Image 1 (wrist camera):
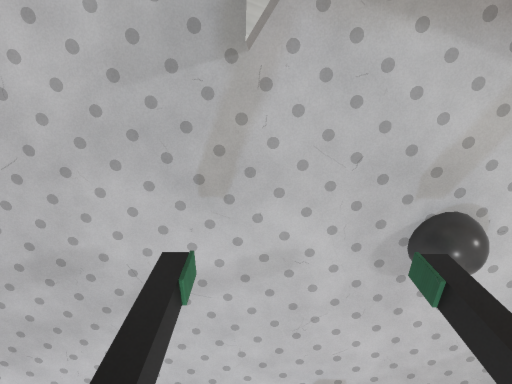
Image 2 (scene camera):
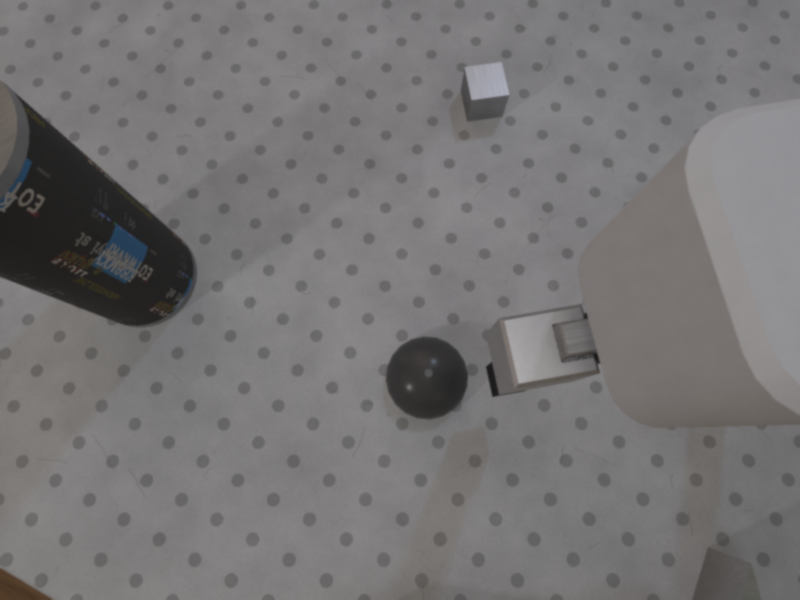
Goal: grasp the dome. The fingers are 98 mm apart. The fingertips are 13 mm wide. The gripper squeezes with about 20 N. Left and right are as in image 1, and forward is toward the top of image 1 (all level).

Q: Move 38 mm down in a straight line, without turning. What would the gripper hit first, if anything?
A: The table
